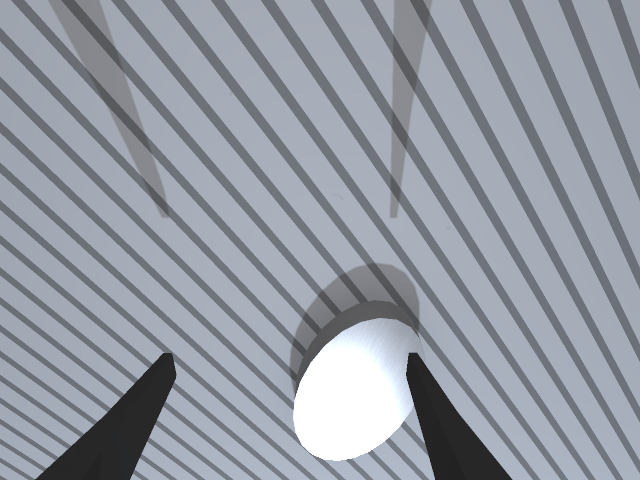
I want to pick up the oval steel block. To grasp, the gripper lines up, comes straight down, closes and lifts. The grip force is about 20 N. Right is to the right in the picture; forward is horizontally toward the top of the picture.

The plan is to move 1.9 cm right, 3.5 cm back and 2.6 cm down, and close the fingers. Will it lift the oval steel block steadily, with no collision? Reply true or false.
true

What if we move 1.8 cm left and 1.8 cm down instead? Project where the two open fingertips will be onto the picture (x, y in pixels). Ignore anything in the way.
(149, 334) and (355, 333)

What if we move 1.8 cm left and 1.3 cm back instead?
(134, 391) and (358, 391)

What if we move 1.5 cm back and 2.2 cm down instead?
(199, 356) and (392, 355)

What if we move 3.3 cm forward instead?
(158, 286) and (416, 286)
